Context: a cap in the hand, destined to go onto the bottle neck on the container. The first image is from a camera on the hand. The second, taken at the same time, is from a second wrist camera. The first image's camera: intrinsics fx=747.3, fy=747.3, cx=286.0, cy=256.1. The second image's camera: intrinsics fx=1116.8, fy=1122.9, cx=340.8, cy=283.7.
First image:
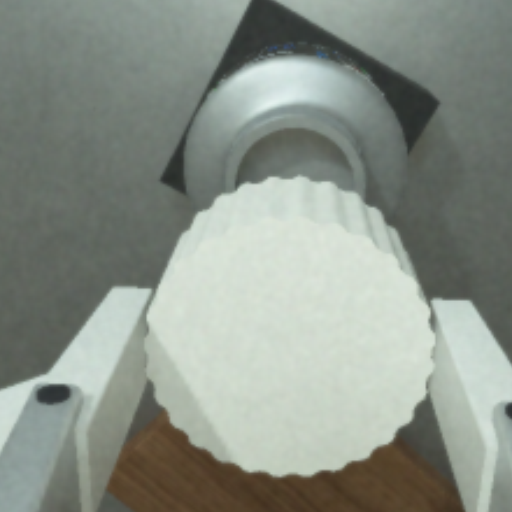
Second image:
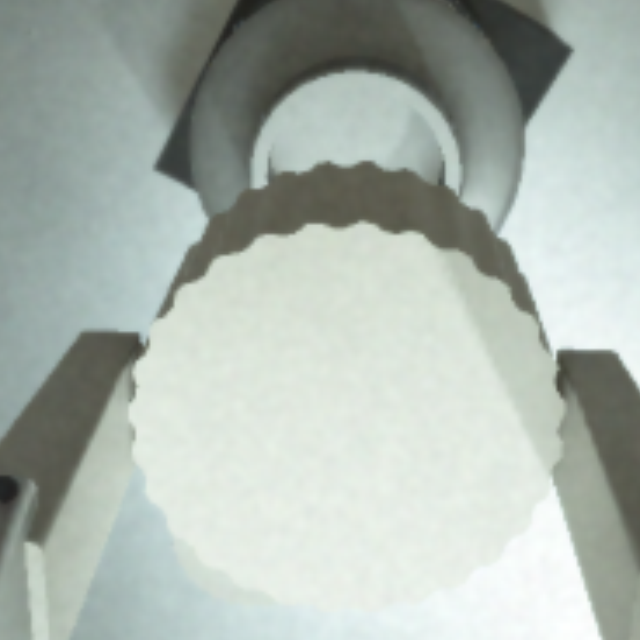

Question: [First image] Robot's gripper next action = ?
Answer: It's lined up and straight, so push it straight on.
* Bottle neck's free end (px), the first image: (294, 187)
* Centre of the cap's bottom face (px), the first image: (290, 295)
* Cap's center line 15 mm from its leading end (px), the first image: (289, 326)
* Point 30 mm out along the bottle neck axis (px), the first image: (293, 215)
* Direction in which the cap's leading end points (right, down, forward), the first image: [0.01, -0.36, 0.93]
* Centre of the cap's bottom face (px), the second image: (350, 340)
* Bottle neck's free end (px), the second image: (355, 176)
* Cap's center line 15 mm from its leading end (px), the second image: (348, 387)
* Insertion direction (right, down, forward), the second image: [0.02, -0.36, 0.93]
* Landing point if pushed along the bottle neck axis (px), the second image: (355, 177)
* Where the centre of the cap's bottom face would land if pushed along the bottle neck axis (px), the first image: (294, 186)
